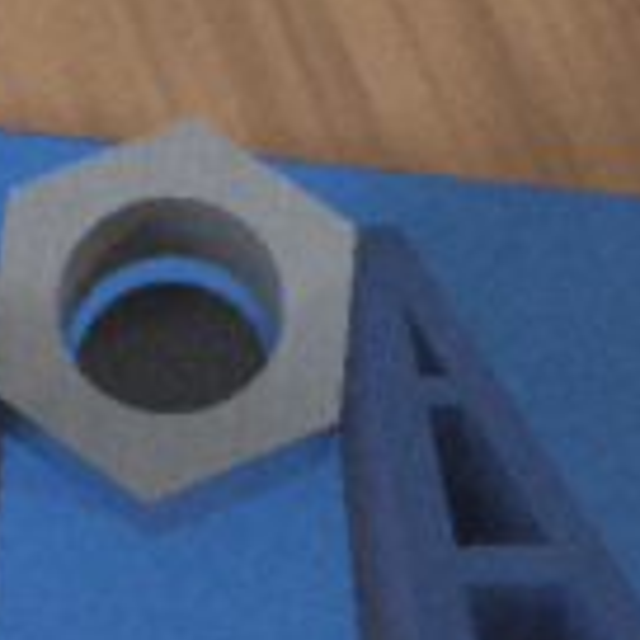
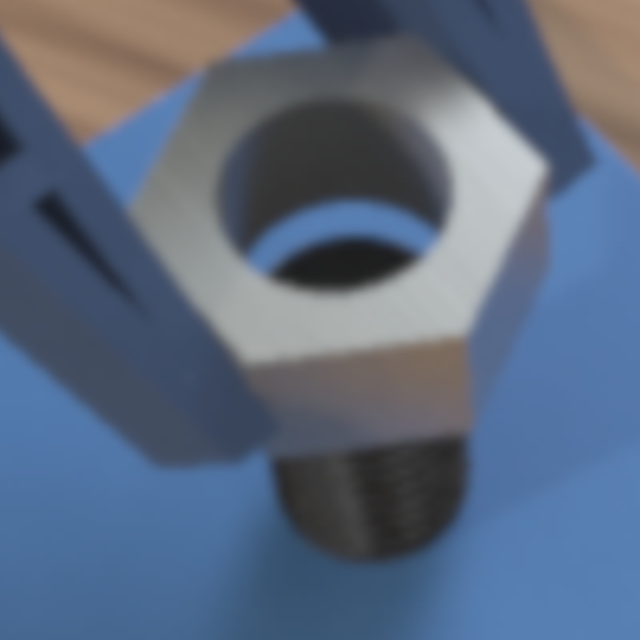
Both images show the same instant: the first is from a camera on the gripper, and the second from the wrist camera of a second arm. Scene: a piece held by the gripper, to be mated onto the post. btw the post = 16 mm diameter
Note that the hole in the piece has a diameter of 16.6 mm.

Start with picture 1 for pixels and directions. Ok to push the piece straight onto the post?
Yes. It's lined up and straight, so guide it straight on.
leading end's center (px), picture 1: (170, 356)
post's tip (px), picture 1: (170, 367)
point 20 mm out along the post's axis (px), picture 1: (171, 289)
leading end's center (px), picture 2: (348, 297)
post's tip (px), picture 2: (351, 317)
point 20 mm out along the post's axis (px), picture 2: (329, 165)
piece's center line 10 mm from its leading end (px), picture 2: (338, 222)
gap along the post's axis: 2.9 mm
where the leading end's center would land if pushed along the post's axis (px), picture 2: (351, 318)
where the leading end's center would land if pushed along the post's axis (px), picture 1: (170, 367)
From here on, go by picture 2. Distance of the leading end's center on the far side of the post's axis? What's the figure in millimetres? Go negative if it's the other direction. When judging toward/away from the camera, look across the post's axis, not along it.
0.0
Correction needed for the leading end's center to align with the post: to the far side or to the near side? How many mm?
0.0 mm
